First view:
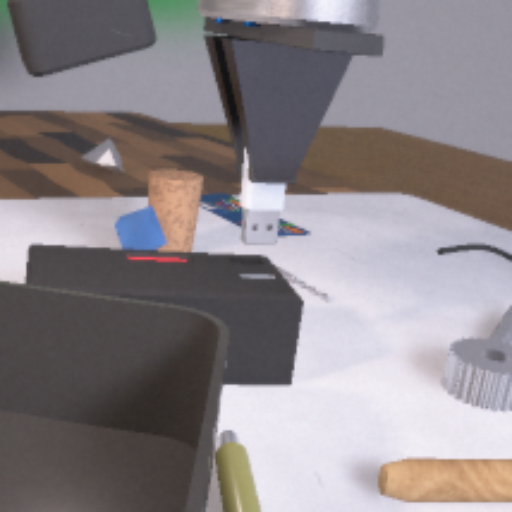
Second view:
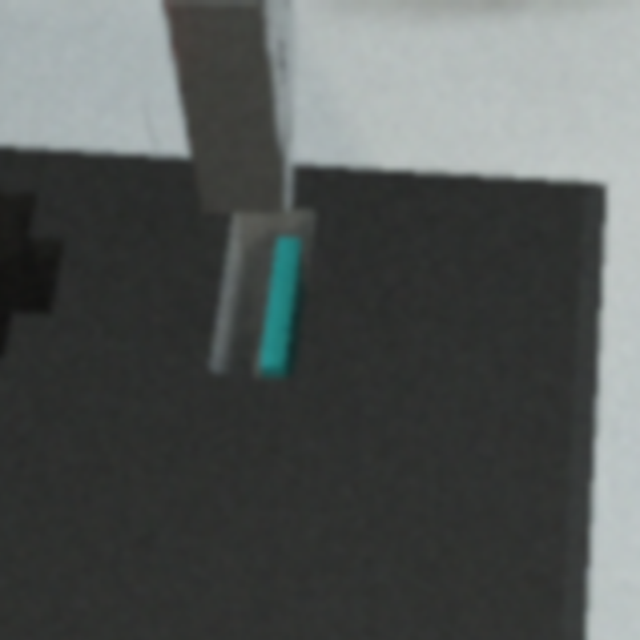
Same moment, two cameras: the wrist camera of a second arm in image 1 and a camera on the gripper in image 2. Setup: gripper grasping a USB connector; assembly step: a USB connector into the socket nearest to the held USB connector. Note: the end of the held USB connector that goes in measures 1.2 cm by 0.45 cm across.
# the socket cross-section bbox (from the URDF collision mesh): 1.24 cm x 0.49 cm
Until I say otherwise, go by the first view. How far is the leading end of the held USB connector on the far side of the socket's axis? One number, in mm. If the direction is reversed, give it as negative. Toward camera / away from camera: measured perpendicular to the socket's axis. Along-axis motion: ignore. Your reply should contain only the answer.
-1
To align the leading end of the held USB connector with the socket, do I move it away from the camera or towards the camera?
Away
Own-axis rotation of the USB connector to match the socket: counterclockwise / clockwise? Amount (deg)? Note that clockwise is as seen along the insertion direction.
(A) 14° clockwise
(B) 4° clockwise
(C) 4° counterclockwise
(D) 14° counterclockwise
B
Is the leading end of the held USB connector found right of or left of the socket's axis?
Left
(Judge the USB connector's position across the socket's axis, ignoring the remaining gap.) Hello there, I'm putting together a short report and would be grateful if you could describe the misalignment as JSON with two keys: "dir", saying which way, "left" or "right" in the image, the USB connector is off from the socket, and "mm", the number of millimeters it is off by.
{"dir": "left", "mm": 1}
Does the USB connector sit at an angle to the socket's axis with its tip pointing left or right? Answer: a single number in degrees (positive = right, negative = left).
2
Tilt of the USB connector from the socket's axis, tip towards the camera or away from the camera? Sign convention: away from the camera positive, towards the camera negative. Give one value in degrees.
0
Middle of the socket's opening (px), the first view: (257, 276)
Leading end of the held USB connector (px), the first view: (258, 241)
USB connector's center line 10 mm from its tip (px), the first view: (261, 213)
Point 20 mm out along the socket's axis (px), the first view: (264, 220)
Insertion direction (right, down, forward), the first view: [-0.09, 0.97, 0.21]
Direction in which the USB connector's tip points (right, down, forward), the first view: [-0.06, 0.97, 0.22]
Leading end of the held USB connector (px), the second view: (249, 120)
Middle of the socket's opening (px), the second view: (264, 289)
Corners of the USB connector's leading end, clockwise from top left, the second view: (209, 28), (296, 28), (291, 216), (199, 216)
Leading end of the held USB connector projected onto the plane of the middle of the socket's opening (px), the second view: (272, 308)
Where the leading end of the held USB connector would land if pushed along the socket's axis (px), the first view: (254, 276)
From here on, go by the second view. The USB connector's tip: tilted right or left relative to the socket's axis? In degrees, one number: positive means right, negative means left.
0
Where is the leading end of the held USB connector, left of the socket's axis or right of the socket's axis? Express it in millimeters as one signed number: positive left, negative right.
0
